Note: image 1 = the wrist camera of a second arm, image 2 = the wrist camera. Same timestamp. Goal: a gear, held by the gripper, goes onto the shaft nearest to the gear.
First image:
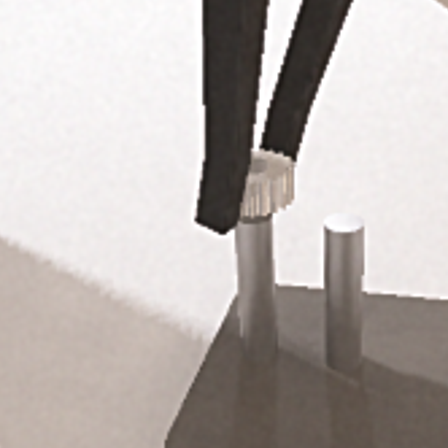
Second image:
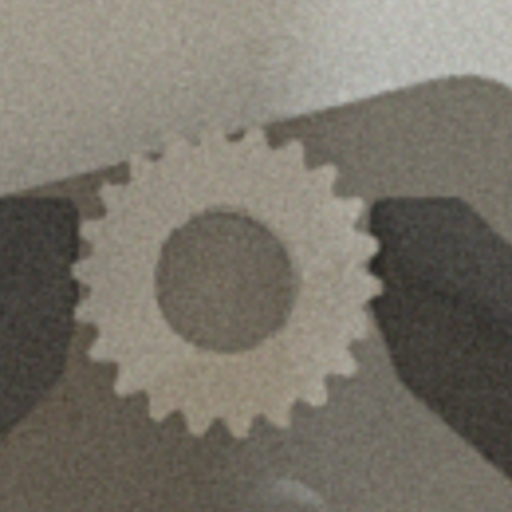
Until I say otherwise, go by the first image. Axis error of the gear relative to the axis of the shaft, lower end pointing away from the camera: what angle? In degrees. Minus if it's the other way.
0
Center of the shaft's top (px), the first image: [253, 215]
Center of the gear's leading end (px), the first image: [252, 198]
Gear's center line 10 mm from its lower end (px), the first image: [250, 170]
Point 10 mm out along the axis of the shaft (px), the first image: [251, 188]
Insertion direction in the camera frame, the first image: [0.03, 0.84, 0.53]
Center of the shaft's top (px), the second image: [222, 283]
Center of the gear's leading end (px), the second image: [224, 281]
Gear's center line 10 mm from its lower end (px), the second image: [226, 279]
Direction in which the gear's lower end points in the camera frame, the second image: [0.00, 0.15, 0.99]
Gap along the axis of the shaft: 6.3 mm
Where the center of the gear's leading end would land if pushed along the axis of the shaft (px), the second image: [222, 283]
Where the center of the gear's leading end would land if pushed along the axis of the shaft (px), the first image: [253, 215]
